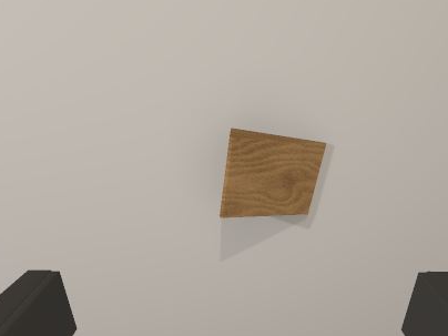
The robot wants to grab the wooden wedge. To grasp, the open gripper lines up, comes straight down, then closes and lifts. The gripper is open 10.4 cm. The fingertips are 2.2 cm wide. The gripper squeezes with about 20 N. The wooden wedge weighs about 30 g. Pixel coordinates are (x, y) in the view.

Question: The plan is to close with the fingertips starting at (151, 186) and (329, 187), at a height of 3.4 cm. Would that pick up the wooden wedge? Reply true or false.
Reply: false
